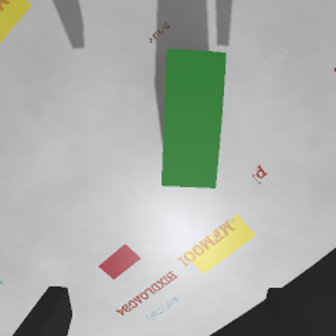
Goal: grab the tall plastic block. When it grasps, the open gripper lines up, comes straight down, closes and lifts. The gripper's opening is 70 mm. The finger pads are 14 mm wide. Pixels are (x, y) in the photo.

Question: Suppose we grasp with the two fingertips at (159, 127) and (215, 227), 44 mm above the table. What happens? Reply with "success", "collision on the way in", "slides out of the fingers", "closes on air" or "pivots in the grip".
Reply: collision on the way in
